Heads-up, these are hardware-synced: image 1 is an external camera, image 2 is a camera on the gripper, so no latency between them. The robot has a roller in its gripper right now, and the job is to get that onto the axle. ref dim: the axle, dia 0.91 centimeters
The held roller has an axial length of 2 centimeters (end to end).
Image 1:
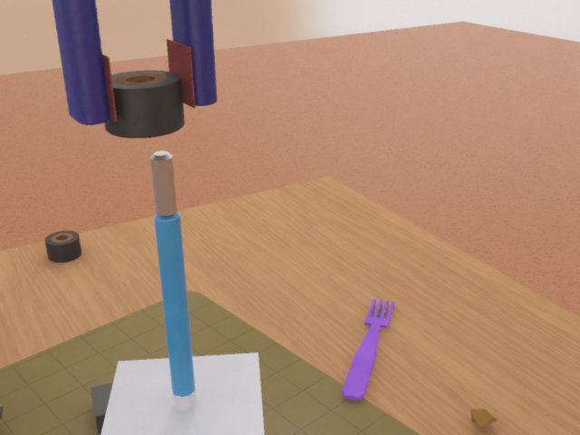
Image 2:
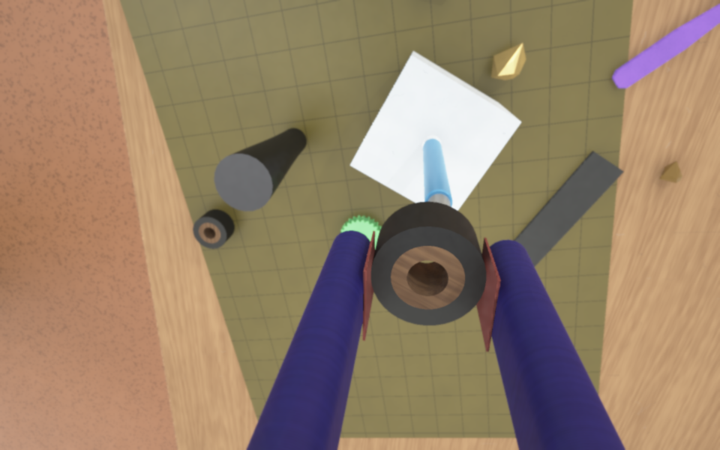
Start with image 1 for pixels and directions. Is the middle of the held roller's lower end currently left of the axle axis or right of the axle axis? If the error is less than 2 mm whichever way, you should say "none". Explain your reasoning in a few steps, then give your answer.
Leading end at (145, 126), axle at (161, 153)
Gap along the axis ≈ 12.3 mm
Pushed straight on, it lands at (148, 155)
Its miss has a component of 12.6 px left
Scale that way ≈ 2.45 px/mm
Offset = 12.6 / 2.45 = 5.1 mm
So: Left

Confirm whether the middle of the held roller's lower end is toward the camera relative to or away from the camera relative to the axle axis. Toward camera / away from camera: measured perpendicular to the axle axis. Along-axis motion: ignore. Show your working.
Image 1: leading end at (145, 126), axle at (161, 153)
Image 2: leading end at (426, 247), axle at (441, 232)
Let g be the gap along the axis, d the offset away from image 1's camera, and s the offset to the right in image 1
s ≈ -5.1 mm
In image 1 it looks 11.0 mm out along the axis: 0.95 g + 0.32 d = 11.0
In image 2 it looks 4.2 mm out along the axis: 0.42 g - 0.77 d + 0.48 s = 4.2
Solving: g = 12.2 mm, d = -2.0 mm
So: Toward

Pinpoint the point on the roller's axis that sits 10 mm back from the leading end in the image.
(143, 102)

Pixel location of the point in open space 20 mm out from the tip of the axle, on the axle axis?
(156, 106)

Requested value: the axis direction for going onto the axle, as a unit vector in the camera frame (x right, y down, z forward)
[0.01, 0.91, 0.41]

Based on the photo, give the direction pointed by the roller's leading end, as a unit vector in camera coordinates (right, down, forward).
[0.01, 0.91, 0.41]

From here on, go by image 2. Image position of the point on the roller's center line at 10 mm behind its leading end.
(426, 262)

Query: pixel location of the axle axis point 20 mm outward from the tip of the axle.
(445, 259)

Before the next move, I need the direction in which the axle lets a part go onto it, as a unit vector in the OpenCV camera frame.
[0.13, -0.40, 0.91]

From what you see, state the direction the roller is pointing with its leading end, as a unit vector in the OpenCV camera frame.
[0.13, -0.40, 0.91]

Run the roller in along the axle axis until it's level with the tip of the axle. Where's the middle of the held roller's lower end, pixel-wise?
(425, 231)
